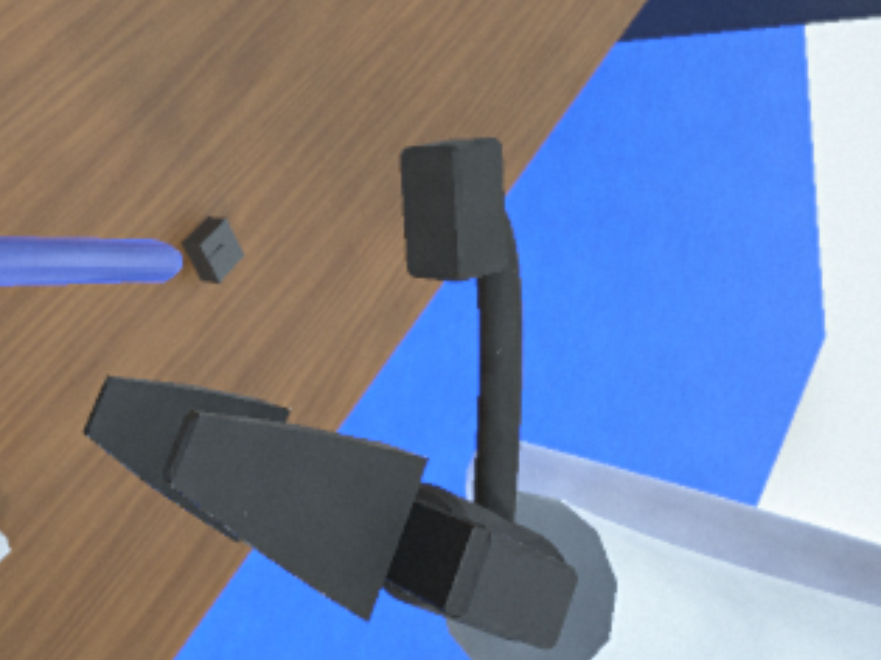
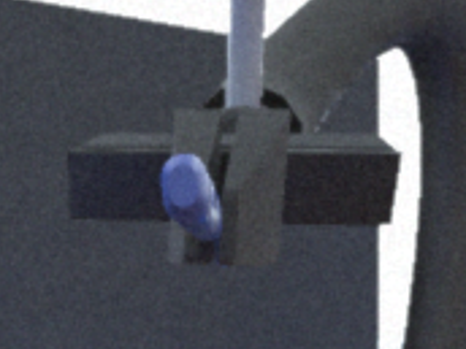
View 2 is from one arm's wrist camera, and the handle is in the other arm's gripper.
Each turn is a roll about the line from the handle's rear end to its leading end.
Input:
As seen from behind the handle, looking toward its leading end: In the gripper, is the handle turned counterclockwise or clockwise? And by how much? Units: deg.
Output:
12° clockwise

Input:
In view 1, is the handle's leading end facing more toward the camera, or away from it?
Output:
away

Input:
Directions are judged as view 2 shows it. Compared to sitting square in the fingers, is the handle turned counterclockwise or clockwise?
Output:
counterclockwise

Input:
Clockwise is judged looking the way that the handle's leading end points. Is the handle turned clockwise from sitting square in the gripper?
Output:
yes
